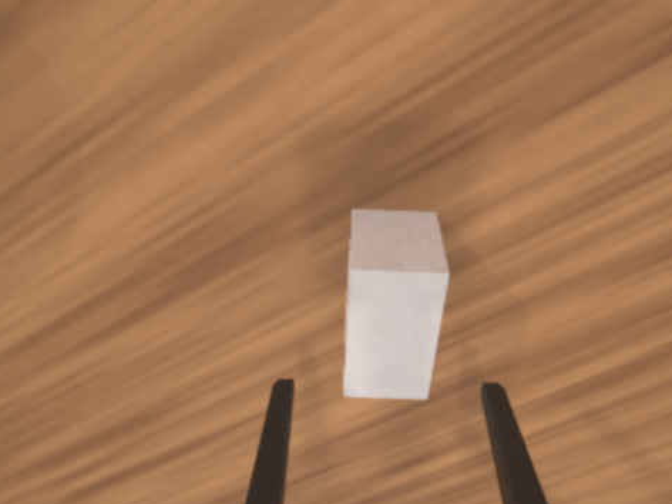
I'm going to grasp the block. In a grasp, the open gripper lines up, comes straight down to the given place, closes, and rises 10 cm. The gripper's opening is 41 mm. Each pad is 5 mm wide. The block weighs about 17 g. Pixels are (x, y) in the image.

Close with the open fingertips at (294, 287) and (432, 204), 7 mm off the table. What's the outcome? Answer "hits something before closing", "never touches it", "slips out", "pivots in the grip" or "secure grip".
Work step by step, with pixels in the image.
Way in: clear.
The fingers overlap it by 16 mm from their tips.
They meet a corner or a slope.
That's too steep for friction to hold.
Answer: slips out
